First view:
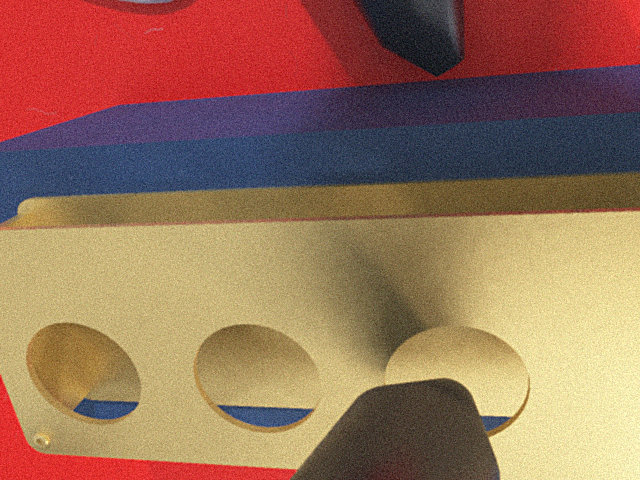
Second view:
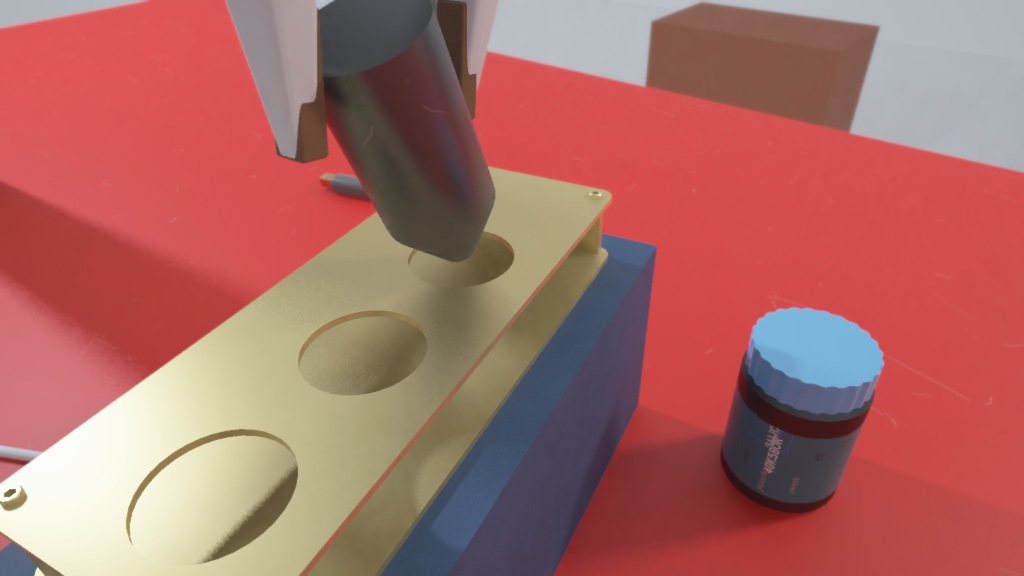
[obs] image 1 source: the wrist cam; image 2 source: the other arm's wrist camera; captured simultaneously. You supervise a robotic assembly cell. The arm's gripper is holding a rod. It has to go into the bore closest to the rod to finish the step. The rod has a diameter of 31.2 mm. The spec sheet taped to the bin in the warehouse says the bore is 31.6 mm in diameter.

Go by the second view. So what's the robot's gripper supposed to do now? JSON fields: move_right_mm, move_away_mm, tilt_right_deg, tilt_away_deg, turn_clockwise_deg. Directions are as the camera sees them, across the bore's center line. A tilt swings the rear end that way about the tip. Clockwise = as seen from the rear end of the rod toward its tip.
{"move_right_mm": 0.5, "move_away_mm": 1.2, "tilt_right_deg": 13, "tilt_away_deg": 17, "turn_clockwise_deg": 0}
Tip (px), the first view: (450, 399)
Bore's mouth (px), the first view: (455, 386)
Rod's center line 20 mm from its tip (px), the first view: (414, 460)
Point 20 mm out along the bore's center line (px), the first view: (460, 453)
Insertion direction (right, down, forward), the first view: [0.17, -0.40, 0.90]
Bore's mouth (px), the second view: (461, 256)
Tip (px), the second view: (458, 247)
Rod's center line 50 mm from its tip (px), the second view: (397, 112)
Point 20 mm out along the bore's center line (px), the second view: (456, 196)
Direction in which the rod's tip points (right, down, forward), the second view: [0.22, 0.57, 0.79]
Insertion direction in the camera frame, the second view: [0.03, 0.81, 0.58]
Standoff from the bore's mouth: 0.41 cm
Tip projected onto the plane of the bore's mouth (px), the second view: (460, 259)
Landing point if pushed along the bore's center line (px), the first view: (449, 387)
